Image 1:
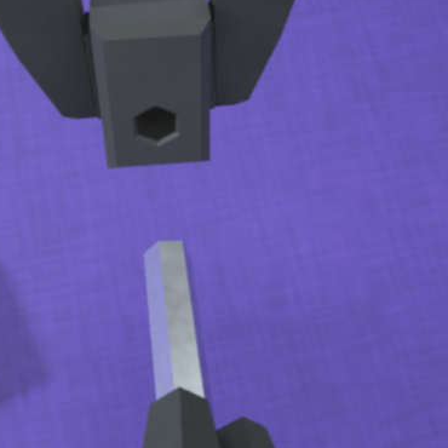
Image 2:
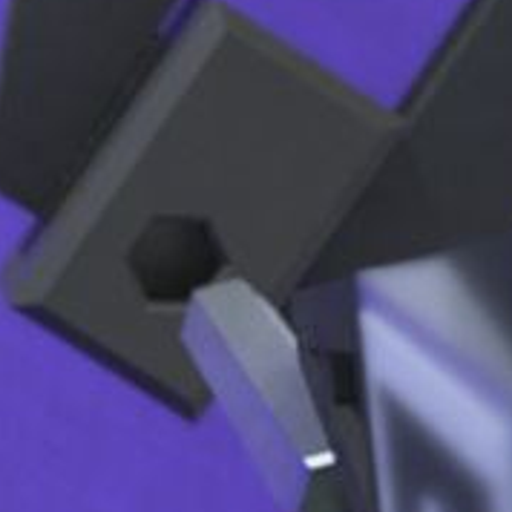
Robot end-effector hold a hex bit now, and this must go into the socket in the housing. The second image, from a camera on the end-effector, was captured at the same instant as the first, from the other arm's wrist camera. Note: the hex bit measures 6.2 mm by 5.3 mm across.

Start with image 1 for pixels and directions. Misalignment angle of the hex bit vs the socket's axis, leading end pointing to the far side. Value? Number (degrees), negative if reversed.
-2

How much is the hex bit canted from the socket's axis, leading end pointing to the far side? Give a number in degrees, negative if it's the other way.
-2

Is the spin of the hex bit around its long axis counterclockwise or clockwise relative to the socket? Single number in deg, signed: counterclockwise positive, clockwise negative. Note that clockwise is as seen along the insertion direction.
20

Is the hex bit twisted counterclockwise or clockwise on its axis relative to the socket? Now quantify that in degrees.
Counterclockwise, 20°

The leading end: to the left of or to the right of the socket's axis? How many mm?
0 mm

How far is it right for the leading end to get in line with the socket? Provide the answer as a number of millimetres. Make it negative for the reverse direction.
0

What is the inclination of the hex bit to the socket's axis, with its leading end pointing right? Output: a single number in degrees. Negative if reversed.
-1

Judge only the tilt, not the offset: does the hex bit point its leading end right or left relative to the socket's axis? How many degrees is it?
Left, 1°

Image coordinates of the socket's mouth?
(156, 126)

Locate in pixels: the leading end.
(167, 252)

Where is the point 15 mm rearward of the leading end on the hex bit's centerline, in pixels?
(179, 354)

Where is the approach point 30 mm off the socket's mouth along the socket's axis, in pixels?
(170, 277)

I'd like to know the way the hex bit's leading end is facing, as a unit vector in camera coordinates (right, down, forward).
[-0.11, -0.70, 0.71]

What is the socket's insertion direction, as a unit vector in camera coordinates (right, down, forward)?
[-0.09, -0.67, 0.73]

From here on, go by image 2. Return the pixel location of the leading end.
(226, 322)

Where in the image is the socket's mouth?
(176, 264)

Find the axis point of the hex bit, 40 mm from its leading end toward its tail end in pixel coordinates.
(337, 486)

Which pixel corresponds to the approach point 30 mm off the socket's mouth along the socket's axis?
(237, 334)

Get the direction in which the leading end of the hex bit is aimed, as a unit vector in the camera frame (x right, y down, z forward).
[0.08, -0.26, 0.96]

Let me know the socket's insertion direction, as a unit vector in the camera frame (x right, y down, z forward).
[0.08, -0.22, 0.97]

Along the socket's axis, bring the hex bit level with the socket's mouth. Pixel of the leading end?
(175, 263)

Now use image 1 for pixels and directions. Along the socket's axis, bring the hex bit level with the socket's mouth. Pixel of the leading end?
(155, 126)

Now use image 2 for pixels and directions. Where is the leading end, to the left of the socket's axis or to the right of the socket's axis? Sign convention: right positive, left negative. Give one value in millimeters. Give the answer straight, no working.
0
